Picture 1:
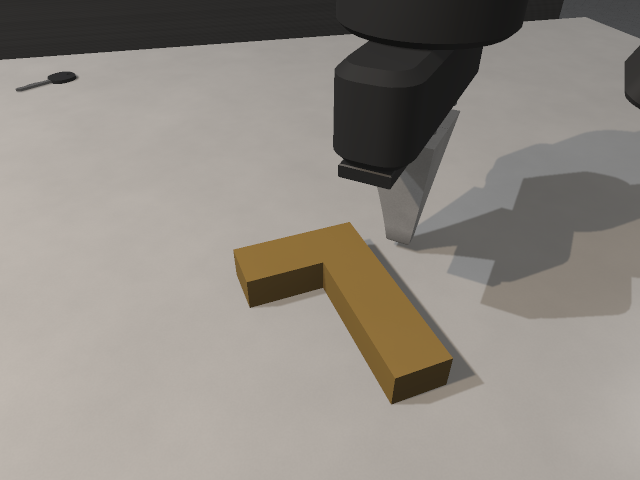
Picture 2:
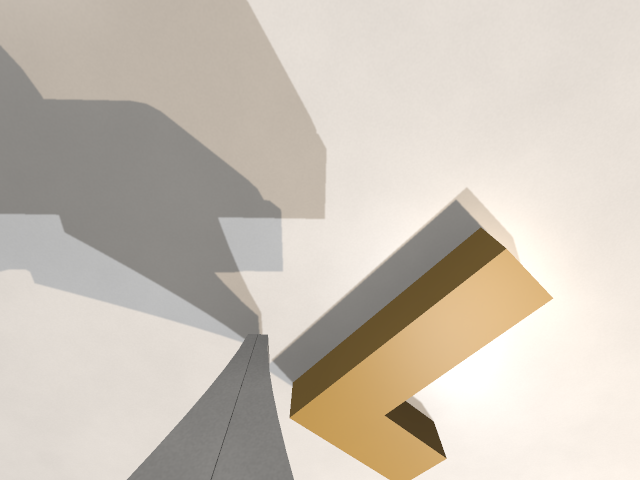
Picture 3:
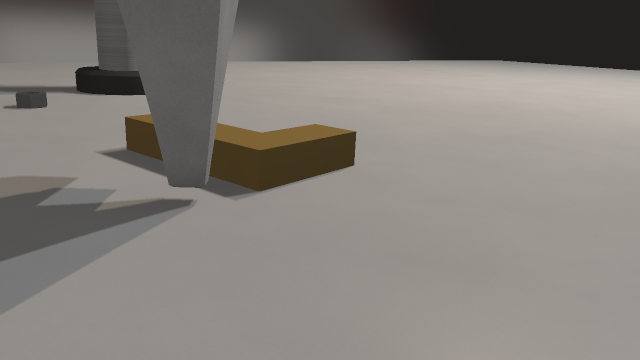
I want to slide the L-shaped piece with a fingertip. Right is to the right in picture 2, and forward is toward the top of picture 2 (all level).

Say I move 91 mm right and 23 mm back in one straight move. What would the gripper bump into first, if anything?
The L-shaped piece

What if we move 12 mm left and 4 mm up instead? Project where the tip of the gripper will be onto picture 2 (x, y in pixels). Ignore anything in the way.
[224, 353]
